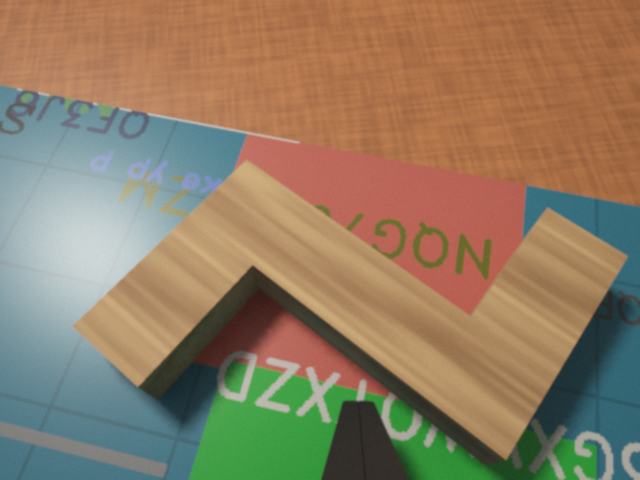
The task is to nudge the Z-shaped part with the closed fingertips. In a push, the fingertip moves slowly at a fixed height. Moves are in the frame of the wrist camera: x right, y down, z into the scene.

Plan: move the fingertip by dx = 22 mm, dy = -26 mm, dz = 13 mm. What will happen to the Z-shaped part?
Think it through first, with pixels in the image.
The push goes from (357, 411) to (431, 307).
In the image, it goes mostly up.
The center of mass is at (357, 301). Projected to the push's height, it's at (358, 295).
The push's line passes right of the center of mass.
Pushing up, right of the center of mass, turns it counterclockwise.
Answer: It slides, and turns counterclockwise by about 20° (seen from above).

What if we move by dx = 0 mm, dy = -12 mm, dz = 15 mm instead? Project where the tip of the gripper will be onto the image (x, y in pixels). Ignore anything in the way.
(353, 352)
